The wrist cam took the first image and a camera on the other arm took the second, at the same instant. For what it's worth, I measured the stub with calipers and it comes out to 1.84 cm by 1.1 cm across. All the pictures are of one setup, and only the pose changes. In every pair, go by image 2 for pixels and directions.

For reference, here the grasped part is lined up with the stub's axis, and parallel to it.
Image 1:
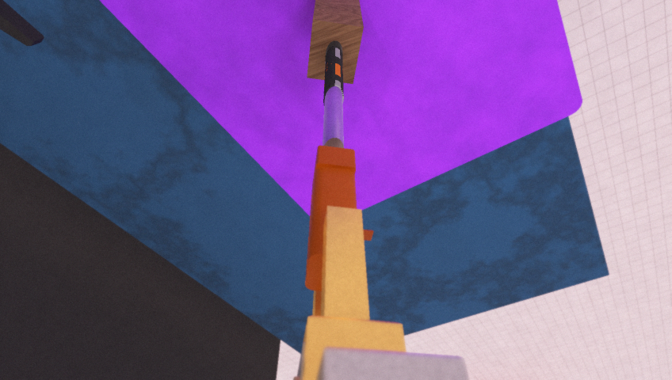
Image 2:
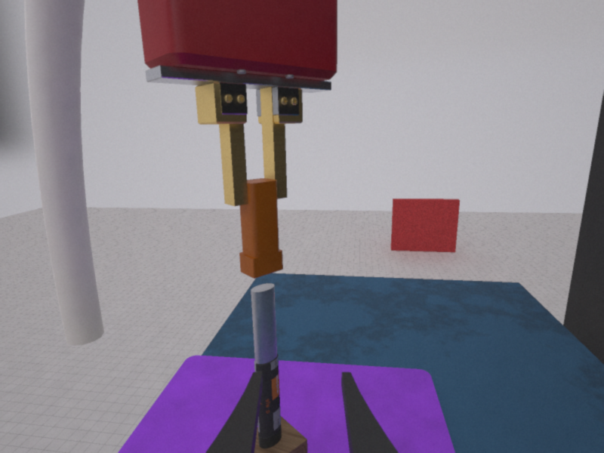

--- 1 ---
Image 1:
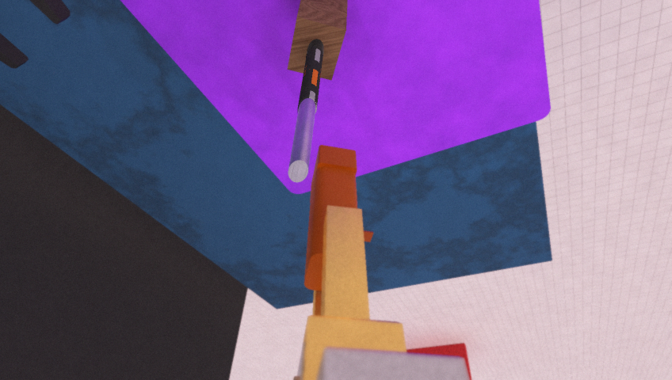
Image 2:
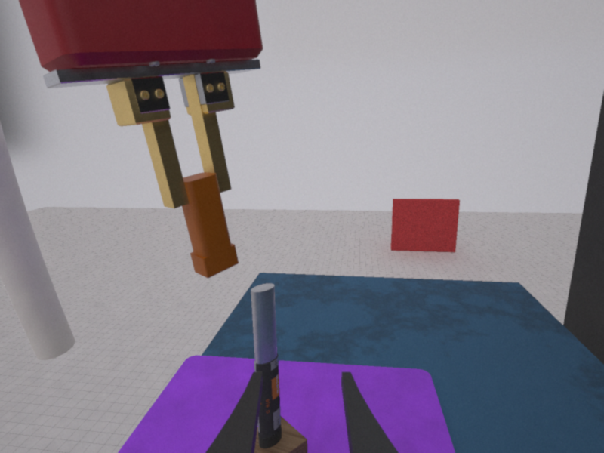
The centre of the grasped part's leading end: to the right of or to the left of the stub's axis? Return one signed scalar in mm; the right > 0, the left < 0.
-30
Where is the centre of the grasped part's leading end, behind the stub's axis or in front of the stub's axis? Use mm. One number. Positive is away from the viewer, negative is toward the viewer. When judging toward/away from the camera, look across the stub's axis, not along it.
-1
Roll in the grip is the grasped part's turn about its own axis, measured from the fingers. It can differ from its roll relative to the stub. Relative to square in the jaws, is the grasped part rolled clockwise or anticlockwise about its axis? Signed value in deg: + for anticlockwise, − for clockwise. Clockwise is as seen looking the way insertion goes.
-3
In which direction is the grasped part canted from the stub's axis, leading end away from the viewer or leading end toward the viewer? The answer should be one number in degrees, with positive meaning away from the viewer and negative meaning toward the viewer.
4
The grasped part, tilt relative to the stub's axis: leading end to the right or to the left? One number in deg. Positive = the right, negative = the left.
7
